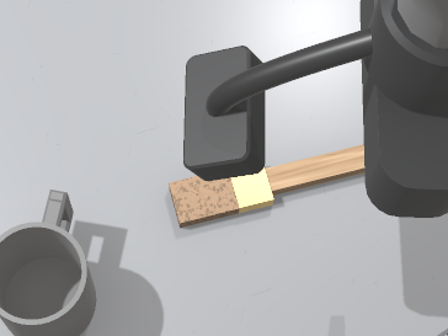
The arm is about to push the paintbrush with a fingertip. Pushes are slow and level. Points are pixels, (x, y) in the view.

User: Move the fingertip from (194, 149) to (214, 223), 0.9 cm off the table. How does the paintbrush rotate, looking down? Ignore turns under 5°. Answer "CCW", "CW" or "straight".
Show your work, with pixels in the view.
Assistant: In the view, it goes mostly down.
The center of mass is at (263, 183).
The push's line passes left of the center of mass.
Pushing down, left of the center of mass, turns it counterclockwise.
Answer: CCW
